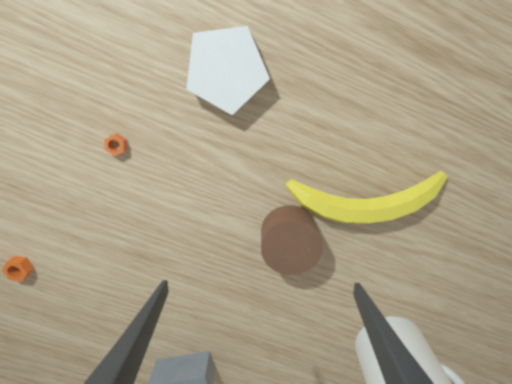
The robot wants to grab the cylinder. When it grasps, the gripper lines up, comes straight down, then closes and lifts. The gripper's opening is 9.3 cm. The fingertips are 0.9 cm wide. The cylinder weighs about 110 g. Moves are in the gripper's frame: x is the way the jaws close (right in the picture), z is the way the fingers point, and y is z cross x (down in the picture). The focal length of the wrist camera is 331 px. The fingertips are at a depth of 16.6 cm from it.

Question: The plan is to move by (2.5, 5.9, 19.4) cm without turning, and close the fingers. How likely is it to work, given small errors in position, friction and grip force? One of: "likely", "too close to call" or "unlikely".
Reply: likely

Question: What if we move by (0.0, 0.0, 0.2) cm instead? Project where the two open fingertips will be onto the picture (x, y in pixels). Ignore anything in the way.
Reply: (169, 283) and (352, 285)

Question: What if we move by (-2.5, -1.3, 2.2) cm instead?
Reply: (131, 240) and (299, 242)

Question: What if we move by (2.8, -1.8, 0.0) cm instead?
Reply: (222, 254) and (416, 256)

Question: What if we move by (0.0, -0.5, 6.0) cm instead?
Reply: (191, 224) and (331, 225)
